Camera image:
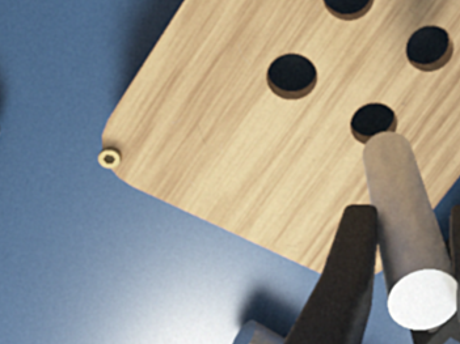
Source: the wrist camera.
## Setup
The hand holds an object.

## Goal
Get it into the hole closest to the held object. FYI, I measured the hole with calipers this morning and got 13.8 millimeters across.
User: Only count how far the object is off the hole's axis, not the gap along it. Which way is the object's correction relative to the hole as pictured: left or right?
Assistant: Left

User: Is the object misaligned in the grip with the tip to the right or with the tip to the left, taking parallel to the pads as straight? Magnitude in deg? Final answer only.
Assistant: 9° left

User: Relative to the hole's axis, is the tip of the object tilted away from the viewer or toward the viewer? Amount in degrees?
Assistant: 0°

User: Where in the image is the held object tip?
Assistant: [387, 154]

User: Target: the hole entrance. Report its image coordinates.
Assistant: [373, 124]

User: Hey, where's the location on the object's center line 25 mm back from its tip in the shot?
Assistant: [400, 207]

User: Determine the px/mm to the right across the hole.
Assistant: 3.5

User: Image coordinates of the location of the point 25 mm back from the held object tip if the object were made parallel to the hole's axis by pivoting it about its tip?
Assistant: [402, 207]

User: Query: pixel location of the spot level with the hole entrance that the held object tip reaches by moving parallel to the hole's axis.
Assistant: [378, 123]

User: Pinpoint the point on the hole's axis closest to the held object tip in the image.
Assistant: [382, 155]
